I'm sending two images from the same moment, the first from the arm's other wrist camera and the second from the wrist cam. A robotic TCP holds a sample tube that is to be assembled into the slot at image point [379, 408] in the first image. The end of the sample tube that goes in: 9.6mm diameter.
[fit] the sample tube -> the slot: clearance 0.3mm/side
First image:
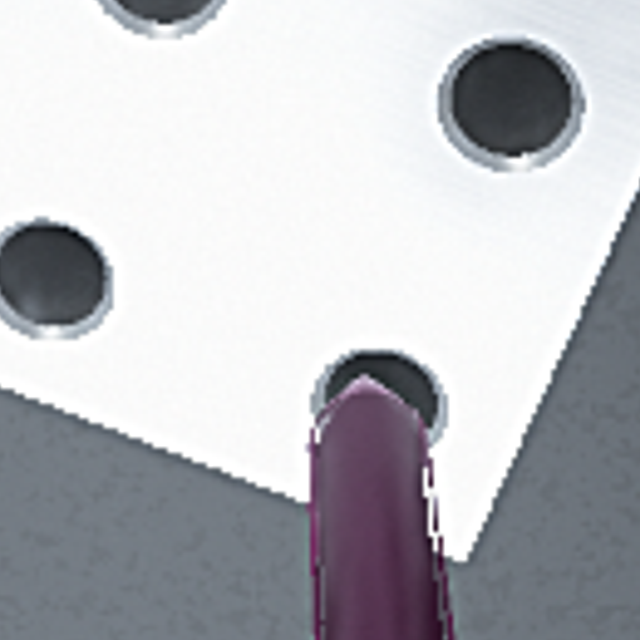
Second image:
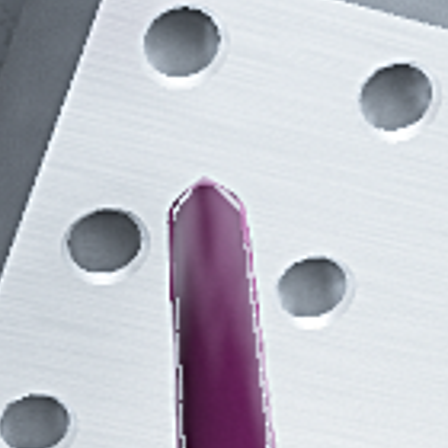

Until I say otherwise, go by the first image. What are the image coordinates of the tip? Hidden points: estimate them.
[363, 390]

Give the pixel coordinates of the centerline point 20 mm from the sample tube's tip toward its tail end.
[374, 526]

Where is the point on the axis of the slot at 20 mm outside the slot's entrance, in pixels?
[355, 529]

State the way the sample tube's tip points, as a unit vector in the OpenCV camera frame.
[0.00, -0.40, 0.92]

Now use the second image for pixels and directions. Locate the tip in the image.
[204, 184]

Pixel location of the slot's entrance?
[183, 46]

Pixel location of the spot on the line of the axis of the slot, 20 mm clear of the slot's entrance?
[212, 118]

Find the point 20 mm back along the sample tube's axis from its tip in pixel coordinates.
[211, 272]

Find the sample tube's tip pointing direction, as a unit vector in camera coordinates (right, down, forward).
[0.00, -0.40, 0.92]

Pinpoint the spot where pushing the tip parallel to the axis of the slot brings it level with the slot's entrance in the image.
[180, 121]

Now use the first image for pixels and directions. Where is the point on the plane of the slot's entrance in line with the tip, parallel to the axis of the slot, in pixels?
[384, 296]

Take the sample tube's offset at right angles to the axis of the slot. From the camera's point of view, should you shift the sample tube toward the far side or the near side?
The far side

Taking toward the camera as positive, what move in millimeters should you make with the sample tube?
-10.9 mm
